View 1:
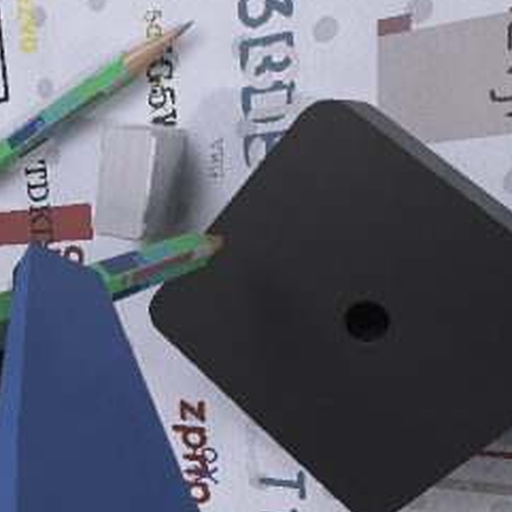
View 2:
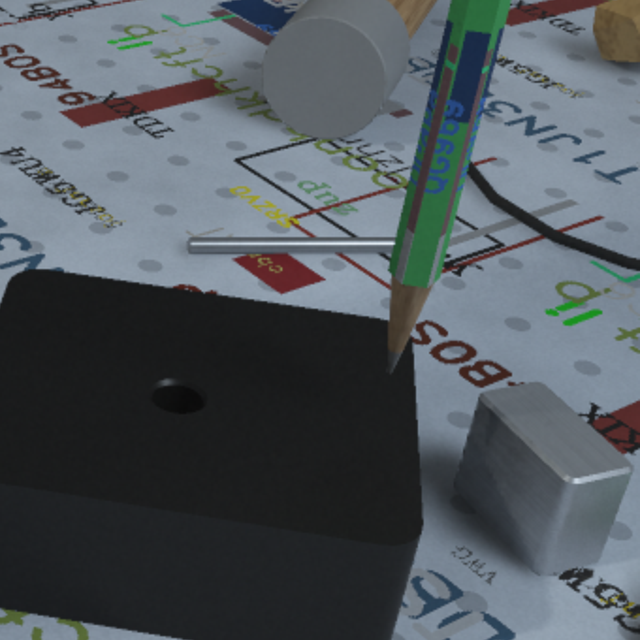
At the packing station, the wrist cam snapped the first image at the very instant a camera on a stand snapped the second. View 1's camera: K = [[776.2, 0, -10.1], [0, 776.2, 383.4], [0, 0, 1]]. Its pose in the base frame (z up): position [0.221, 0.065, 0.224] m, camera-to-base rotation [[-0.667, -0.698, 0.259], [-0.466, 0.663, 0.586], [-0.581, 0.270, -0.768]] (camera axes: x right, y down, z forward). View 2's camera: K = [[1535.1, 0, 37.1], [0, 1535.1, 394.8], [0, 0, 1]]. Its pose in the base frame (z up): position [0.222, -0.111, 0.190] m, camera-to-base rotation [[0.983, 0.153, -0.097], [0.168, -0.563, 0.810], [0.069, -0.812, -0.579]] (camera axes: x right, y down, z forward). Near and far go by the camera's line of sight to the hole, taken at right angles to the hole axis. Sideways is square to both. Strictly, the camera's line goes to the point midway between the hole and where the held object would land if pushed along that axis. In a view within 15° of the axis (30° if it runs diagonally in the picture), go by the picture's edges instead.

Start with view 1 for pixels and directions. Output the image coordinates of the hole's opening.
(365, 323)

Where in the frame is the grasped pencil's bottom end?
(224, 239)

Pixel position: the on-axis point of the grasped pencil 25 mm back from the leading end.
(184, 253)

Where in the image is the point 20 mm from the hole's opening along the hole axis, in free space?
(346, 342)

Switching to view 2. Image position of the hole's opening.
(177, 396)

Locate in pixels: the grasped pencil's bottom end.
(389, 372)

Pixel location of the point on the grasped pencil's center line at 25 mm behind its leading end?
(419, 251)

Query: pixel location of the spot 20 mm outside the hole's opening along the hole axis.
(191, 303)

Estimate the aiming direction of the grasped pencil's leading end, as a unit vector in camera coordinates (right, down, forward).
[-0.07, 0.81, 0.58]

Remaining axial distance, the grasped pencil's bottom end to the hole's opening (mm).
9.6 mm

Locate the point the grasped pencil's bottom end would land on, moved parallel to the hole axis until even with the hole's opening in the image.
(379, 415)

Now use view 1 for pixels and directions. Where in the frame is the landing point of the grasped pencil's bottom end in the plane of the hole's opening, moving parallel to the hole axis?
(237, 234)

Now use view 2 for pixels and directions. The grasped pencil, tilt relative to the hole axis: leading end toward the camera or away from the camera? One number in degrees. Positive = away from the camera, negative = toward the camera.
0

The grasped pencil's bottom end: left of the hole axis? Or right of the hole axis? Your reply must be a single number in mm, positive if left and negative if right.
-36.5

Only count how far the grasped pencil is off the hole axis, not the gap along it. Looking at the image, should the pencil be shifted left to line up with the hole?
Yes

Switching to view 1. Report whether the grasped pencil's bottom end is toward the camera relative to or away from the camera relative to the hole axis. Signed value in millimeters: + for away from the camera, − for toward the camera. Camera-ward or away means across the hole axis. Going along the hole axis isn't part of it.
13.9

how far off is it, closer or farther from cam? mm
farther, 13.9 mm
